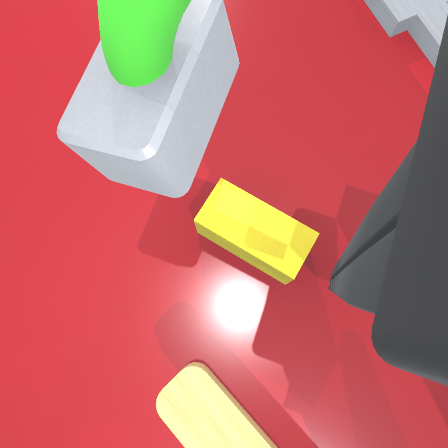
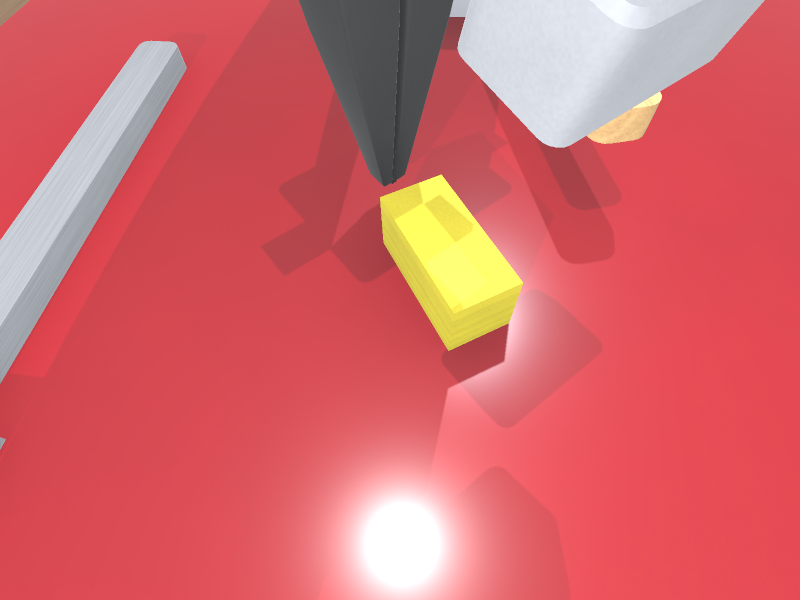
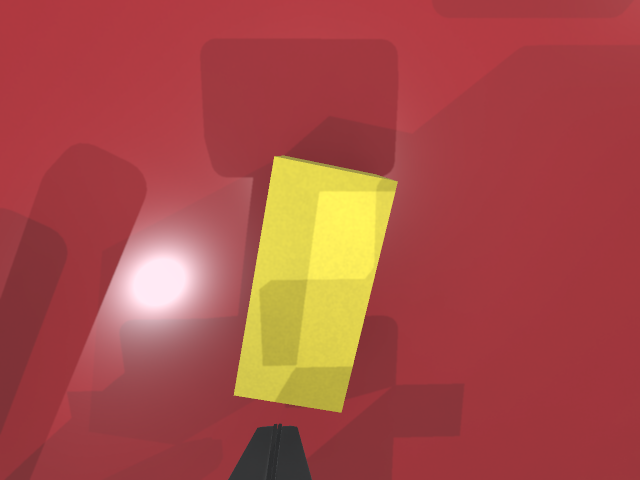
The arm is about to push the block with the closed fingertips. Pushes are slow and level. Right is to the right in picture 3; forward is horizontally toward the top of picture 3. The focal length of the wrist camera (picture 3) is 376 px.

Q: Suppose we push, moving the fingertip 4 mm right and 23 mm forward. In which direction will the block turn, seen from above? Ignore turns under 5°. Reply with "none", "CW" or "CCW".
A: none
